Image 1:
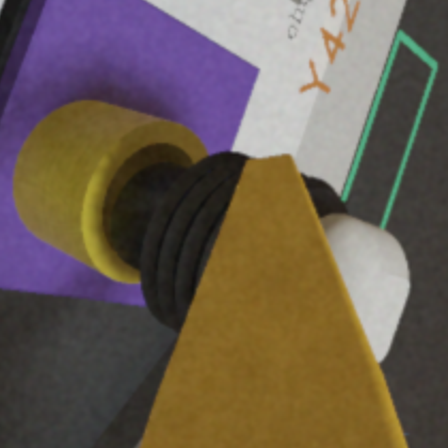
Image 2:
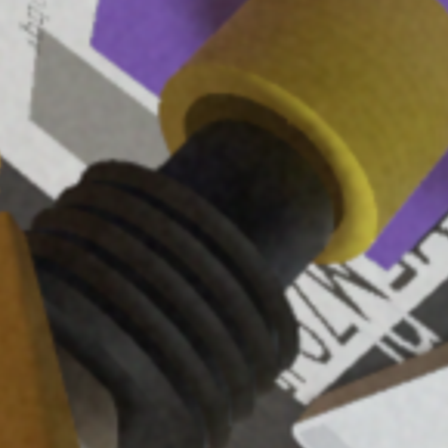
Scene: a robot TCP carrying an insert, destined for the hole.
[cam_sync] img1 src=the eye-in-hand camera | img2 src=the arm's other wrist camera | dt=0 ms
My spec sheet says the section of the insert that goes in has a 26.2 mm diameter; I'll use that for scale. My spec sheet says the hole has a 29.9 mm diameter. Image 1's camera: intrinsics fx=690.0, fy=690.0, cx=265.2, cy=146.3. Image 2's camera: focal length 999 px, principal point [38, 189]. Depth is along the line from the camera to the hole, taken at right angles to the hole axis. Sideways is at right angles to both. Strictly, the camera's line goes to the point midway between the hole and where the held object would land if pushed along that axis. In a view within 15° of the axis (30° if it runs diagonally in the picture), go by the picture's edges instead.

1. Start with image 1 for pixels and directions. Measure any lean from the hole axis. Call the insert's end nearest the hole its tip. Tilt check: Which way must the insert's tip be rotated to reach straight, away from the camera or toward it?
The tip must be rotated 2° away from the camera.

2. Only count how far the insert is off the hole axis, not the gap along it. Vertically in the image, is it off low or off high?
Low

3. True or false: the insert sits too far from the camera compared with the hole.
False

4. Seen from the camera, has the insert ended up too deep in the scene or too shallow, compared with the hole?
Too shallow

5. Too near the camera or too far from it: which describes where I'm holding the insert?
Too near the camera.
